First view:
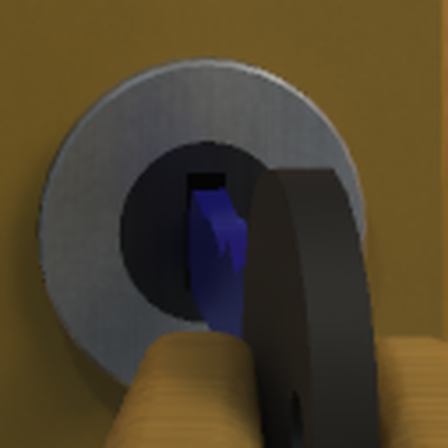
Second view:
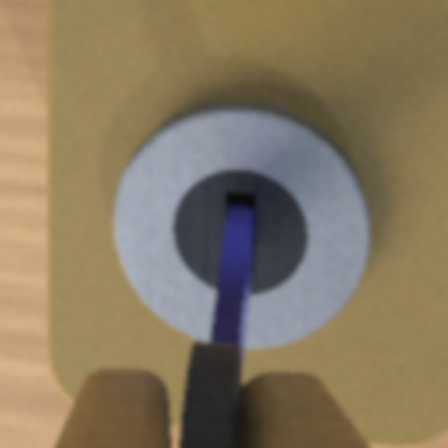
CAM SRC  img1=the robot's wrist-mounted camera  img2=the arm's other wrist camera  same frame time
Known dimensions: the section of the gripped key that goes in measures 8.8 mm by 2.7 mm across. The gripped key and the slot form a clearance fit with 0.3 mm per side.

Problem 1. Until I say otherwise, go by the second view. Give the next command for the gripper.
It's lined up and straight, so guide it straight in.
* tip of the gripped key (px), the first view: (203, 233)
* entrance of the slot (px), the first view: (205, 231)
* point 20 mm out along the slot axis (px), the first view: (242, 286)
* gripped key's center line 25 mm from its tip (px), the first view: (249, 304)
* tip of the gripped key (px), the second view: (241, 232)
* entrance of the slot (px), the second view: (240, 232)
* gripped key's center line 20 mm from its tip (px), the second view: (229, 333)
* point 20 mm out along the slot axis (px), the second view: (227, 333)
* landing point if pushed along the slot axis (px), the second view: (241, 231)
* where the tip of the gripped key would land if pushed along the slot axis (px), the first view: (203, 233)
